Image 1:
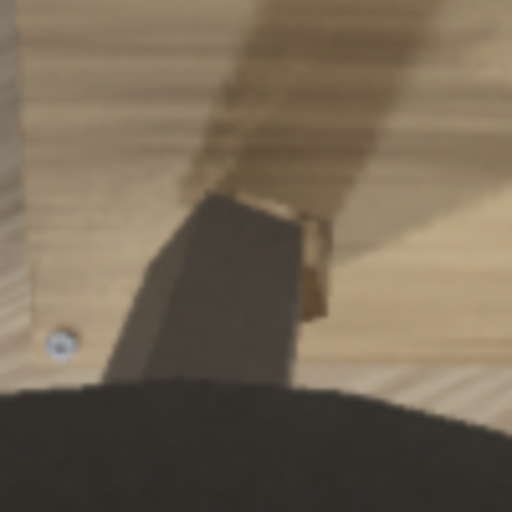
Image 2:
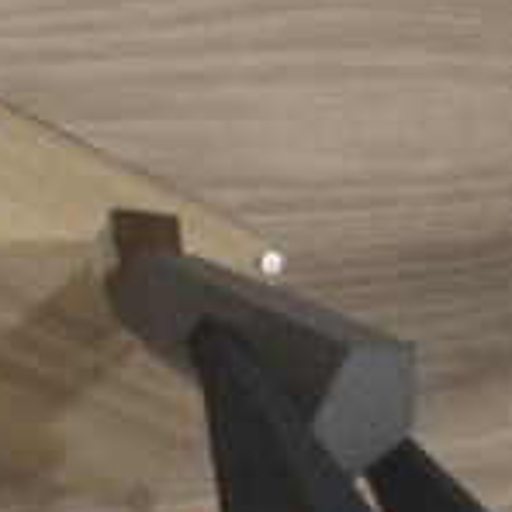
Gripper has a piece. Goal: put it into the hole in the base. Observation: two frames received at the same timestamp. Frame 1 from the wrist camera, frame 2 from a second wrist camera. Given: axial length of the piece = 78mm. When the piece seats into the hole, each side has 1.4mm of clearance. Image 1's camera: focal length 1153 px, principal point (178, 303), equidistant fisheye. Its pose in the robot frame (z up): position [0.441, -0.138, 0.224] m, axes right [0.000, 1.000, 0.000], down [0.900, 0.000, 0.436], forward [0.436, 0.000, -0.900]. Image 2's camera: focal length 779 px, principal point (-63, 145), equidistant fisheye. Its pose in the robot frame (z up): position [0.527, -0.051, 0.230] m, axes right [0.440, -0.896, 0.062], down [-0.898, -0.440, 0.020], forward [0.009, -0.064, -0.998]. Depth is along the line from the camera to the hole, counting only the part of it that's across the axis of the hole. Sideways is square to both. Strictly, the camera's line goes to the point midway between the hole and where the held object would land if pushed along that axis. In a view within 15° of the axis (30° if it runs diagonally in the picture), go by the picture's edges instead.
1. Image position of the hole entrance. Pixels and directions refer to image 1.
(258, 269)
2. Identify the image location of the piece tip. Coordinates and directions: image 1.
(234, 266)
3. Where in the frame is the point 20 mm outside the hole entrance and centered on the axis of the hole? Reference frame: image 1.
(266, 320)
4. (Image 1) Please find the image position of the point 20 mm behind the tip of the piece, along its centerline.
(220, 321)
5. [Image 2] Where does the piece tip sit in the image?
(159, 297)
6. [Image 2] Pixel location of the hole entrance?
(137, 259)
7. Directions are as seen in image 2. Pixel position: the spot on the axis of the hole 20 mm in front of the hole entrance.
(163, 273)
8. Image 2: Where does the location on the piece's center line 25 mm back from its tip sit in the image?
(210, 325)
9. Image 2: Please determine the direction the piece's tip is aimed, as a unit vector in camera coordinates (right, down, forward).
[-0.20, -0.08, 0.98]
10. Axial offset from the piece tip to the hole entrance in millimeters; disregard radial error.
12.3 mm
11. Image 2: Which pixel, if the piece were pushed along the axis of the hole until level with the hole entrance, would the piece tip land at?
(143, 287)
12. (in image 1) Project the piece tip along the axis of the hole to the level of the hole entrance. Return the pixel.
(231, 238)
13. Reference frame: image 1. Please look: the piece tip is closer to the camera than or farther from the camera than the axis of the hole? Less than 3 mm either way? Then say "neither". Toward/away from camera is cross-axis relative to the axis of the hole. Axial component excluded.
Closer
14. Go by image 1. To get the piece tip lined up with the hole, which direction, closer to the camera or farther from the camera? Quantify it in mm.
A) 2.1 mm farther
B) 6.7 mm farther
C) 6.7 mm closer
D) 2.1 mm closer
B
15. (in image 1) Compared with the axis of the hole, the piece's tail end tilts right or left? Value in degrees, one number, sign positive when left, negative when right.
+8
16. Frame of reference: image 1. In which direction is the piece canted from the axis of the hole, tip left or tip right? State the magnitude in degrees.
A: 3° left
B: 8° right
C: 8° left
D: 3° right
B
